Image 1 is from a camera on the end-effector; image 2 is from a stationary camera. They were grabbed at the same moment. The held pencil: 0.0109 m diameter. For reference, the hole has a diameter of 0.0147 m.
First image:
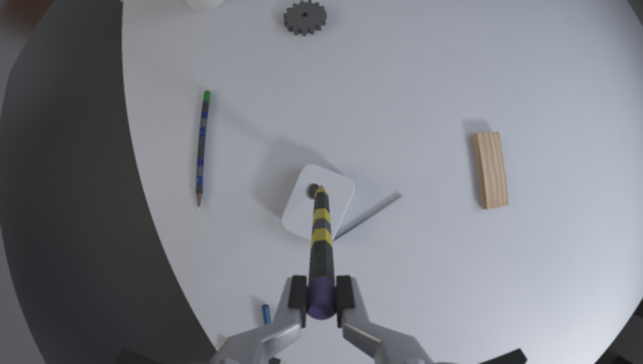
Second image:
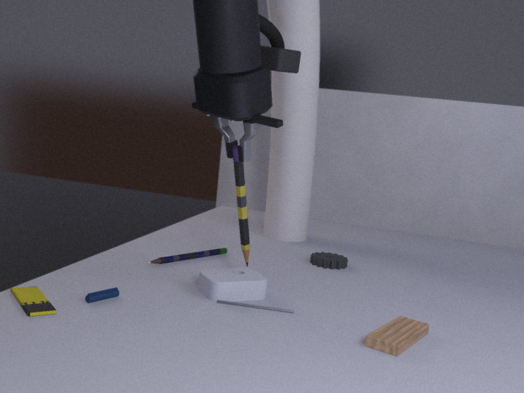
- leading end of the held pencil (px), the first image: x=321, y=185
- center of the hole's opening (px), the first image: x=313, y=191
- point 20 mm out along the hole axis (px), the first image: x=310, y=191
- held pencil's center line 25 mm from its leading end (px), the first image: x=321, y=195
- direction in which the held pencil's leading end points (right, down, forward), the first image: [0.00, -0.29, 0.96]
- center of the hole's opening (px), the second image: x=238, y=272
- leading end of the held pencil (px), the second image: x=247, y=266
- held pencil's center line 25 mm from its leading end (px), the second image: x=245, y=247
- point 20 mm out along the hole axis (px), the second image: x=239, y=255
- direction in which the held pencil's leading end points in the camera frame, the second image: [0.06, 0.90, 0.44]
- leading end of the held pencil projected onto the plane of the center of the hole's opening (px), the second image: x=246, y=273
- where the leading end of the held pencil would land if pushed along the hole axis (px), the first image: x=322, y=185
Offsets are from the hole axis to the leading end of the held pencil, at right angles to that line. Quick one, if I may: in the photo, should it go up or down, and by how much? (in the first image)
Down, 5.1 mm
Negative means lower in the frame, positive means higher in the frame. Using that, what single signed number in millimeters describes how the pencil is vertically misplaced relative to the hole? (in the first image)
+5.1 mm
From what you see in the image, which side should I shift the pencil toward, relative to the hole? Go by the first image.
The left
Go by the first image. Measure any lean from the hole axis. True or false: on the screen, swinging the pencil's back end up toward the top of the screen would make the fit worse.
False
